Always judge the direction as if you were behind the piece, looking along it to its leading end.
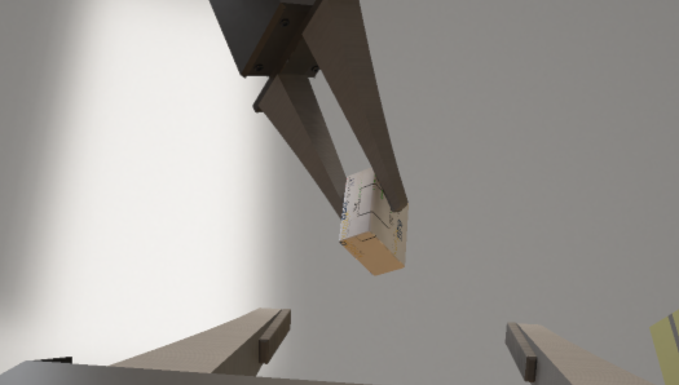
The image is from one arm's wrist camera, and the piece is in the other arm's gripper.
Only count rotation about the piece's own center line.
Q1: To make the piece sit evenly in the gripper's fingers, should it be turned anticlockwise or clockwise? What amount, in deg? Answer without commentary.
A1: 27.1° clockwise
